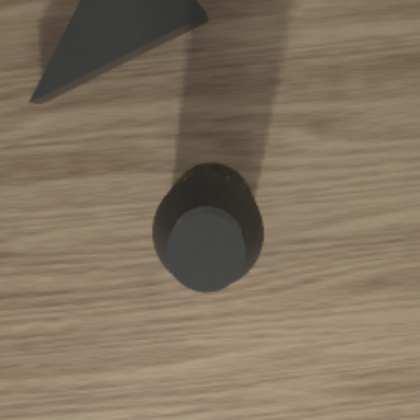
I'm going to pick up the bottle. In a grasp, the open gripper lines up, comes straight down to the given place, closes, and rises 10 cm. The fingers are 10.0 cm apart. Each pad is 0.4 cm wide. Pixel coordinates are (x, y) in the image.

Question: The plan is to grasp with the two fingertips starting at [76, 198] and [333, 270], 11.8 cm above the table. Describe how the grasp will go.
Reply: It's held firmly, and lifts cleanly.
